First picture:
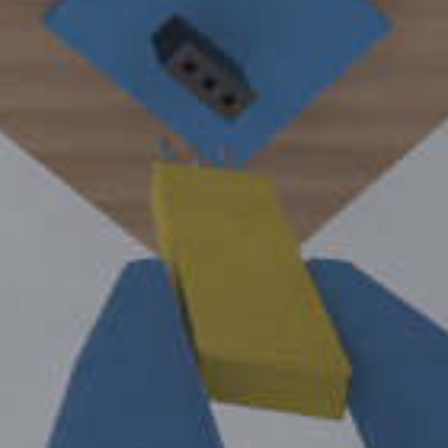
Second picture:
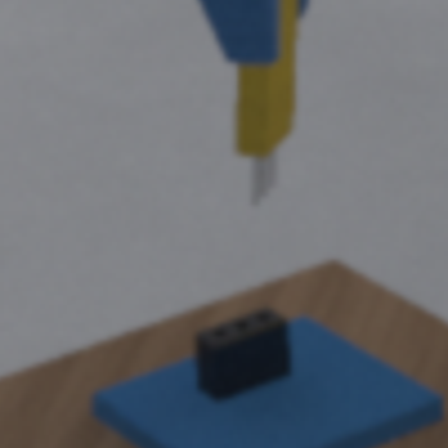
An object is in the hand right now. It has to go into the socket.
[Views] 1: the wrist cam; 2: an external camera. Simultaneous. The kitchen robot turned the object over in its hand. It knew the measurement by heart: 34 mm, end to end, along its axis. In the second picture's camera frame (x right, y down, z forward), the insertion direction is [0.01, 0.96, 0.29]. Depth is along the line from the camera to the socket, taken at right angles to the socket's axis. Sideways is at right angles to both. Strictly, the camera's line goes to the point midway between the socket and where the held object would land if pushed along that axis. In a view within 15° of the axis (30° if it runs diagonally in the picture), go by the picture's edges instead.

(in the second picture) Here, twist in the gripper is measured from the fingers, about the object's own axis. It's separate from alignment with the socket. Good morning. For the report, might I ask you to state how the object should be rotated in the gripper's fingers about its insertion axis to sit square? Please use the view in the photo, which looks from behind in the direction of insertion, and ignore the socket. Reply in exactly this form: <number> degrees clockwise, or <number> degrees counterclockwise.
5 degrees counterclockwise
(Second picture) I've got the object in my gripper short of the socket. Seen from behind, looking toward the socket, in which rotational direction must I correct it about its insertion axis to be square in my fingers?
Counter-clockwise
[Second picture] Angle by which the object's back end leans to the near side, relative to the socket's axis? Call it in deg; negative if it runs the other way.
-2
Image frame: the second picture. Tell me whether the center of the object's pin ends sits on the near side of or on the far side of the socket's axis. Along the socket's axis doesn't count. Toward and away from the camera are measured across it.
far side
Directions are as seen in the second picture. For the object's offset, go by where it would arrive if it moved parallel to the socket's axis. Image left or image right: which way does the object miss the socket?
Image right
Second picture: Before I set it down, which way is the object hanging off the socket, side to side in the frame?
Right
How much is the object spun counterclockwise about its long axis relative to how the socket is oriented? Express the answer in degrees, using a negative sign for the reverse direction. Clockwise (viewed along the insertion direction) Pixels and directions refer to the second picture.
36
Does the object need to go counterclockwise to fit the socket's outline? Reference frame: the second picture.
No
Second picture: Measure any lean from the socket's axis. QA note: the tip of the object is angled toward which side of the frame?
Left
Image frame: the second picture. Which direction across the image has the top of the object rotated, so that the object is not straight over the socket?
Right
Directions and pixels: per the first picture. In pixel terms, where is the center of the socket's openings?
[209, 85]
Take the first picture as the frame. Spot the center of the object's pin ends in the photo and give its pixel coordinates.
[194, 146]
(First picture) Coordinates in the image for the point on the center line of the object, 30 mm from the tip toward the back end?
[259, 352]
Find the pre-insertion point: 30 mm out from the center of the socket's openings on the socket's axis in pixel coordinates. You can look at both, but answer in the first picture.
[282, 247]
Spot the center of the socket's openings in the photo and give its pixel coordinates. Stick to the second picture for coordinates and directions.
[242, 325]
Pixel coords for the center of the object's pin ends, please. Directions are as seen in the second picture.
[263, 195]
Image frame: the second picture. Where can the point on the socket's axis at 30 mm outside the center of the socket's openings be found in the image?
[233, 120]
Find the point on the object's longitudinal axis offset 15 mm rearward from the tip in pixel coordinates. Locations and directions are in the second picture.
[266, 91]
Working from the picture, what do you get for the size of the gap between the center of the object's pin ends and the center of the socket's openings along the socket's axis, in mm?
16.8 mm
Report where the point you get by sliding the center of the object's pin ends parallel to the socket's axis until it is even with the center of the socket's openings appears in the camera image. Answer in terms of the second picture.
[267, 307]
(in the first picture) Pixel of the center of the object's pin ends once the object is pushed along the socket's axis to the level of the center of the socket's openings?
[166, 69]
